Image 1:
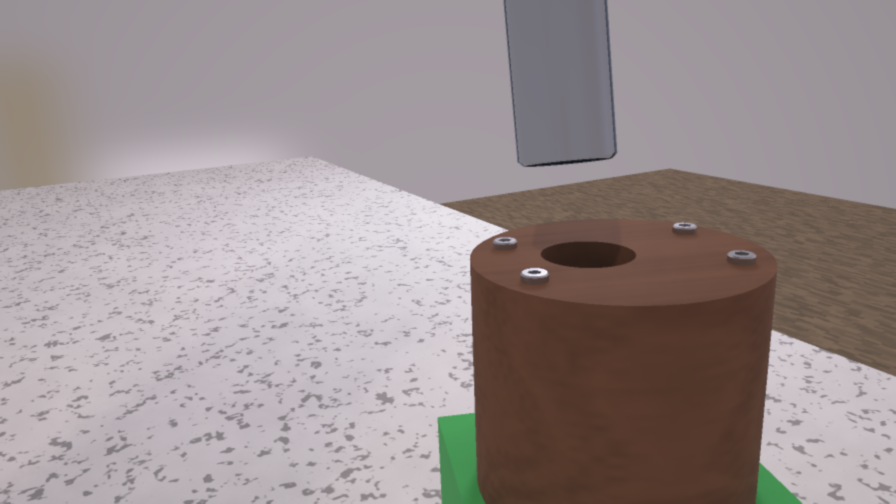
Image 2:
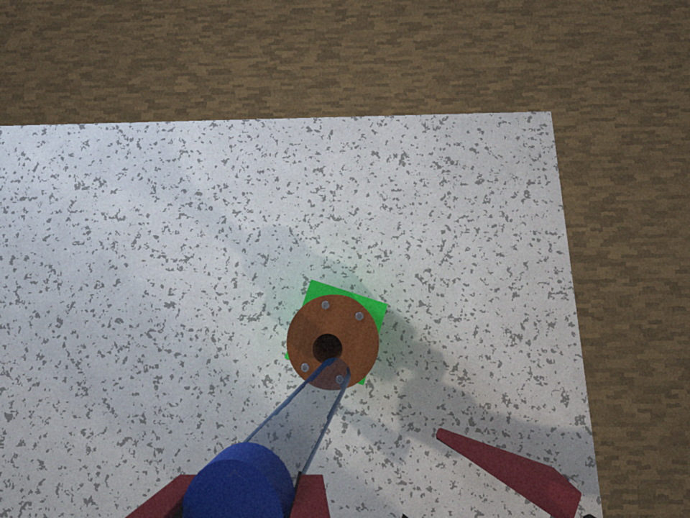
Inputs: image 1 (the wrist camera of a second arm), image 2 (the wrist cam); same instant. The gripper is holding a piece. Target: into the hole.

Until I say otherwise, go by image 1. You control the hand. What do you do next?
Swing the piece's rear end 5° to the right and 7° nearer to the camera, pivoting on its tip. Shift the piece 0.49 cm to the right and 1.25 cm further from the camera. Then push it straight in.
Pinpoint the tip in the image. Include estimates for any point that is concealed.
(567, 162)
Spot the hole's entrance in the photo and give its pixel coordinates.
(587, 253)
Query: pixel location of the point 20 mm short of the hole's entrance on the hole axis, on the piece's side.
(589, 171)
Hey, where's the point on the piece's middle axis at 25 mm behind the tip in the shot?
(558, 44)
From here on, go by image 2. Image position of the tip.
(334, 374)
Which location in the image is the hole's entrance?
(327, 348)
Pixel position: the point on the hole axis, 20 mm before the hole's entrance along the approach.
(325, 354)
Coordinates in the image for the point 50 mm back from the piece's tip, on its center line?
(313, 403)
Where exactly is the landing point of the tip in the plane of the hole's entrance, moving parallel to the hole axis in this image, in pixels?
(336, 364)
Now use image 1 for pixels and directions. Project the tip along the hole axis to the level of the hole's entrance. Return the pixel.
(566, 269)
